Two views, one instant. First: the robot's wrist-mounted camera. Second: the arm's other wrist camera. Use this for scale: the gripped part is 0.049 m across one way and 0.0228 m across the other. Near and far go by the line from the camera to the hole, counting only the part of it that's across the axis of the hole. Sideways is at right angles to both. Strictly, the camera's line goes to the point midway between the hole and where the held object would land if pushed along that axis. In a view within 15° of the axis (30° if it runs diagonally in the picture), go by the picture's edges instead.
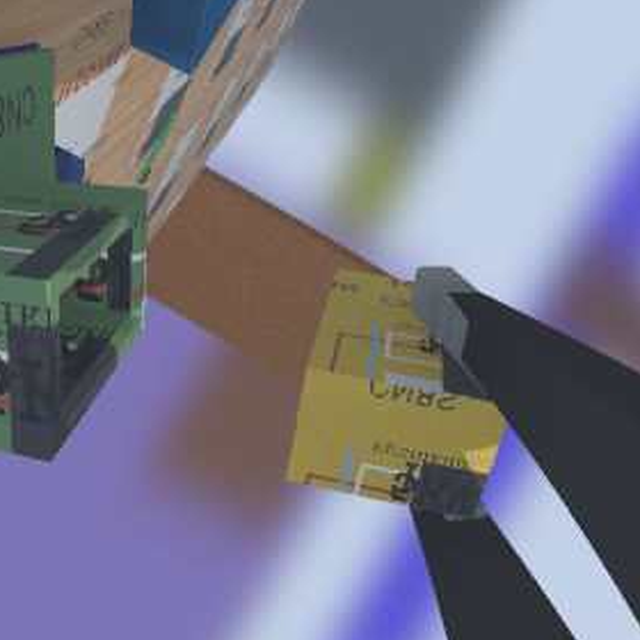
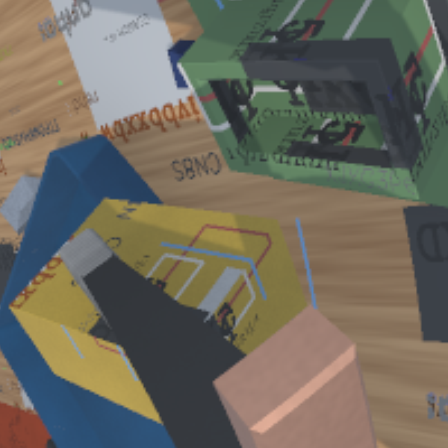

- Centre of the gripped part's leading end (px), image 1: x=315, y=362
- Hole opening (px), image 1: x=107, y=309
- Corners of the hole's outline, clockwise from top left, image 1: x=140, y=222, x=137, y=314, x=64, y=415, x=63, y=302
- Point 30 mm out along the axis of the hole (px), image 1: x=246, y=329
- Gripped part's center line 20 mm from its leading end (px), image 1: x=412, y=381
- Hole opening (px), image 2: x=293, y=125
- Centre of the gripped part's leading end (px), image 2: x=201, y=248
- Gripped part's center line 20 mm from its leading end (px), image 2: x=149, y=316
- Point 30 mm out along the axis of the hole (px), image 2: x=232, y=209
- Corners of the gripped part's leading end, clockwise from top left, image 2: x=104, y=198, x=277, y=218, x=308, y=307, x=144, y=269
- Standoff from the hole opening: 45 mm
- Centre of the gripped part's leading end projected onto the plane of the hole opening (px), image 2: x=299, y=115
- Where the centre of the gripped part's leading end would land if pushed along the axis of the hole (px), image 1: x=101, y=330
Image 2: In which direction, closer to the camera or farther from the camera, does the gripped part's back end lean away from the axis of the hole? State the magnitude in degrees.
4 deg closer
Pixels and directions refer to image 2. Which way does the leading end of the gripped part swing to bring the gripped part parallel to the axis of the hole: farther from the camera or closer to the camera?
Closer
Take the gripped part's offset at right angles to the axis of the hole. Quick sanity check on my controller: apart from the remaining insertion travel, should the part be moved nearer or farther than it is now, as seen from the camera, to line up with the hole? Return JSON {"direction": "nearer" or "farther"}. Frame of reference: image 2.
{"direction": "farther"}
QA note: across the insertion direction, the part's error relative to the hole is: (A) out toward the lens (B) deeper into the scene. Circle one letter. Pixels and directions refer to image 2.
A
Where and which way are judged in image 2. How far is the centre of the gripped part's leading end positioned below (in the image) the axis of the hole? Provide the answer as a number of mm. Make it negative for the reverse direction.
0
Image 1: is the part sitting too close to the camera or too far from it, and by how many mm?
too close to the camera, 2 mm
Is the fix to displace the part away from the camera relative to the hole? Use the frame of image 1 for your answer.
Yes
